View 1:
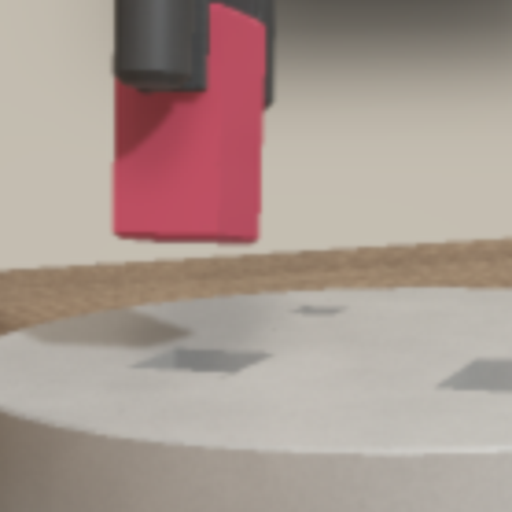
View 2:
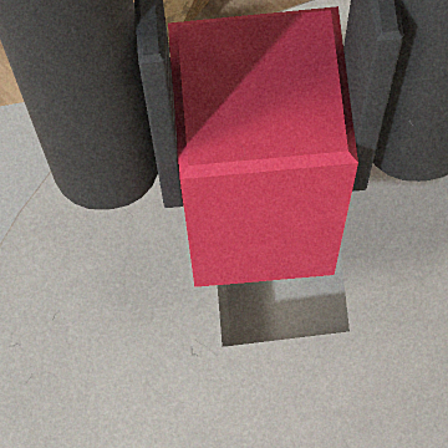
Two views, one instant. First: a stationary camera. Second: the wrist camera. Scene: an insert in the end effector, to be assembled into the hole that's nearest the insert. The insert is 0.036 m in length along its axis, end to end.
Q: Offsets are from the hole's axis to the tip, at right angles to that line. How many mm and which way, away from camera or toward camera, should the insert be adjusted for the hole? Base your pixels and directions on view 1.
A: 0.7 mm toward the camera.
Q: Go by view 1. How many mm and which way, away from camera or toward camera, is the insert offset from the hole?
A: 0.7 mm away from the camera.
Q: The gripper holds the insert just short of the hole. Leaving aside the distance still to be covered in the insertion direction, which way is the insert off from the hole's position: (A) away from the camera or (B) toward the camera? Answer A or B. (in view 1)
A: A
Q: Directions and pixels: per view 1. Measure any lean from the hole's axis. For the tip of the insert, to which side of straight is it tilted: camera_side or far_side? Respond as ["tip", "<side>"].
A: ["tip", "camera_side"]
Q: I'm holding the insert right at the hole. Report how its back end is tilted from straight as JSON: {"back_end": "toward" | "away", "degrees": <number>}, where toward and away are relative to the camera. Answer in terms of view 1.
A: {"back_end": "away", "degrees": 8}
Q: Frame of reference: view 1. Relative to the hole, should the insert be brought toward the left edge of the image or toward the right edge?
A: It should be brought toward the right edge.
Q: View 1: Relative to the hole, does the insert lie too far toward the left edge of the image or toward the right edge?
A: It lies too far toward the left edge.
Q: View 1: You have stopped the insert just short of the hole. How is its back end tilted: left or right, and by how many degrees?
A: Right, 3°
